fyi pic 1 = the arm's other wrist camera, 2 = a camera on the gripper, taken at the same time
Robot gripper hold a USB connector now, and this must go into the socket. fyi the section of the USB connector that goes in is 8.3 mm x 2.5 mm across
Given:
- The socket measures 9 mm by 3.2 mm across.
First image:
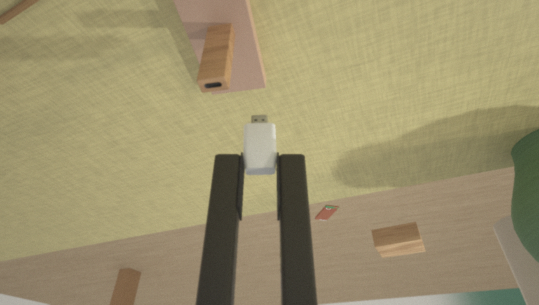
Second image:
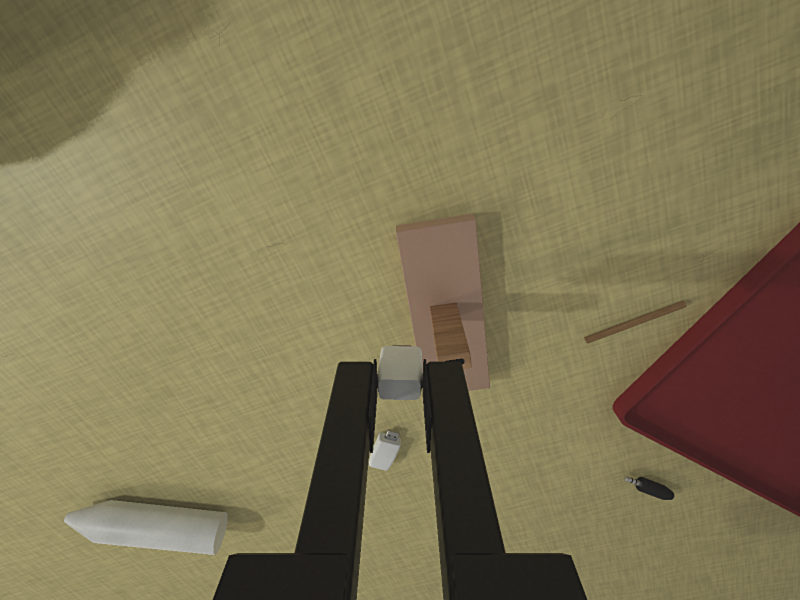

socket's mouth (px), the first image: (213, 85)
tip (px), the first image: (259, 116)
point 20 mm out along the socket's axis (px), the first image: (208, 115)
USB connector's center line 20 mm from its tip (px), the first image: (260, 150)
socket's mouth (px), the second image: (454, 362)
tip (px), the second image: (401, 347)
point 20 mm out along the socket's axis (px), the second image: (460, 393)
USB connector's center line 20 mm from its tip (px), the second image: (400, 372)
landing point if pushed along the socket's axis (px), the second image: (401, 336)
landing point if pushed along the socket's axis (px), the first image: (259, 104)
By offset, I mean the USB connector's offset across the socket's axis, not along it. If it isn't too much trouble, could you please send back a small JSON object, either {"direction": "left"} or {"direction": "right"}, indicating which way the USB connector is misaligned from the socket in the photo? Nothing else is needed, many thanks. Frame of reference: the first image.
{"direction": "right"}
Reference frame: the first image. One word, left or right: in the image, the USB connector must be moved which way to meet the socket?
left
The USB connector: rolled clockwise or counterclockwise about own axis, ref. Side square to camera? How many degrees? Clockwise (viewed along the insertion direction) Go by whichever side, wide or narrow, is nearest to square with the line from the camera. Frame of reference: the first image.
1° counterclockwise
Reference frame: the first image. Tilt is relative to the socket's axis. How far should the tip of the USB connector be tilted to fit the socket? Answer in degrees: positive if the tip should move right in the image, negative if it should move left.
+3°
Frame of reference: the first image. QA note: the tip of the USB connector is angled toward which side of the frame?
Left
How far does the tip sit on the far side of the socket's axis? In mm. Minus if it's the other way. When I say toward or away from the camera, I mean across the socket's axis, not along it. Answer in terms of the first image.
+9.4
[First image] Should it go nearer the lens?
Yes
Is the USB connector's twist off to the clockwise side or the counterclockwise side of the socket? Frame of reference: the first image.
clockwise
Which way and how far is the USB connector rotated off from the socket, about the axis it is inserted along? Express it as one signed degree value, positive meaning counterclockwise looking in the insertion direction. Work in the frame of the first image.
-9°
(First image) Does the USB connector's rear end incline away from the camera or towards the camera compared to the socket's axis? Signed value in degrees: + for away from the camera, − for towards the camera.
+7
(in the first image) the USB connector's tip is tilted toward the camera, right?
yes
